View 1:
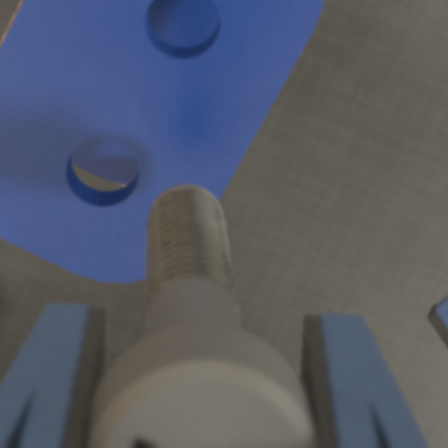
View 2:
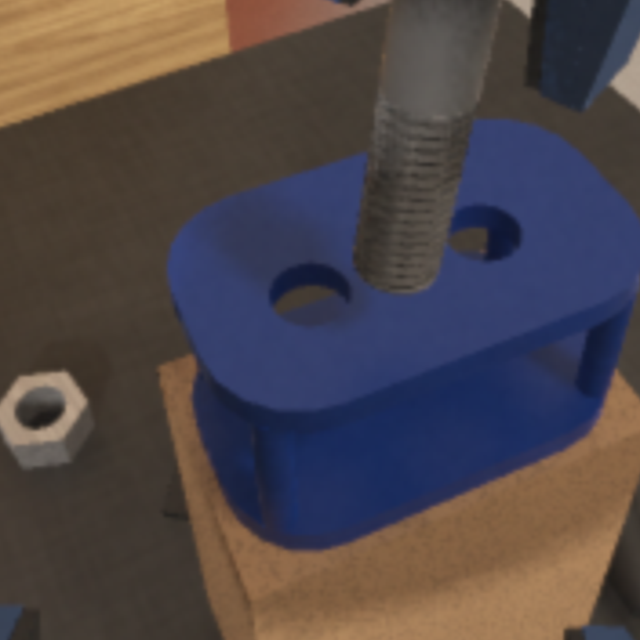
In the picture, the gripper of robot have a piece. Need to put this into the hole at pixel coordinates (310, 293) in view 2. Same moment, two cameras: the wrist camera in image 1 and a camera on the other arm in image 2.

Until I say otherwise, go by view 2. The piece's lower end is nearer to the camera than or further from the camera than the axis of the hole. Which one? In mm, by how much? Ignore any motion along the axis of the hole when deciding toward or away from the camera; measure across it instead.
7.1 mm nearer
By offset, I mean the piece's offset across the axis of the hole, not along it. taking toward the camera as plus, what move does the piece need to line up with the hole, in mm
-7.1 mm
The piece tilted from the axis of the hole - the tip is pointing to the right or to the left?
left
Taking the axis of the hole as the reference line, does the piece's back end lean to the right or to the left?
right
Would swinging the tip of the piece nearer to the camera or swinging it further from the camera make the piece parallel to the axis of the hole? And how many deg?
1.8° further
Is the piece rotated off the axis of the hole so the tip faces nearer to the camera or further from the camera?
nearer
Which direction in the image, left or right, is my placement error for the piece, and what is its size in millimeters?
Right, 10.0 mm
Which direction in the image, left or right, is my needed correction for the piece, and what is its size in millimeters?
Left, 10.0 mm
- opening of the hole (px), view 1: (102, 172)
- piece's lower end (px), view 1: (185, 220)
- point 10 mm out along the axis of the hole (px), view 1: (93, 208)
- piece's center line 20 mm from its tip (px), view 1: (190, 300)
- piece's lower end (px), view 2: (395, 263)
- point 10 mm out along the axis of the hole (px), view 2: (307, 239)
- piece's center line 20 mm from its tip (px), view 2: (421, 125)
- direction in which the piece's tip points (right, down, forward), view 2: [-0.07, 0.75, 0.66]
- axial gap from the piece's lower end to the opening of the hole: 13.7 mm
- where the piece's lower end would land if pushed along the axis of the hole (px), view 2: (392, 339)
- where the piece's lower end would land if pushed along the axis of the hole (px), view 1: (189, 169)
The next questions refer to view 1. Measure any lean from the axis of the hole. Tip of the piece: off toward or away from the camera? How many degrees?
Away, 5.7°
